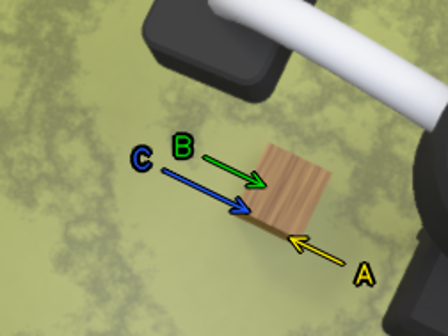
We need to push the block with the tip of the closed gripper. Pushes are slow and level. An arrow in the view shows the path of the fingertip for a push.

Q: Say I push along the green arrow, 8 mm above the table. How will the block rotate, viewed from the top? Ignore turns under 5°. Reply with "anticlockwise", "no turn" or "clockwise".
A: no turn
